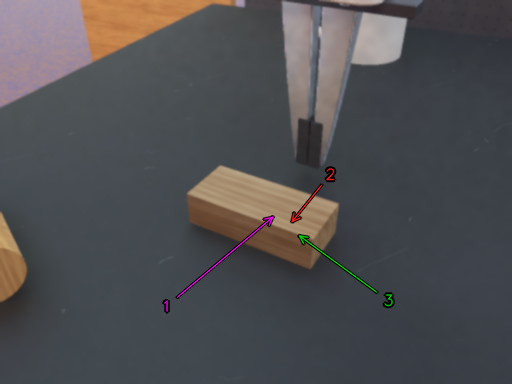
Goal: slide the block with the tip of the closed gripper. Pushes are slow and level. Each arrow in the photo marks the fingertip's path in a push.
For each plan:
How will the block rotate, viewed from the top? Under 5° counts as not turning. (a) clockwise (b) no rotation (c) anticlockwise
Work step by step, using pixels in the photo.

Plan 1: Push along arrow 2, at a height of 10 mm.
Center of mass: (261, 213)
Path: (321, 185) to (292, 221)
Looking along the push, its line passes 17 mm left of the center of mass.
Pushing on the left turns it clockwise.
Answer: a
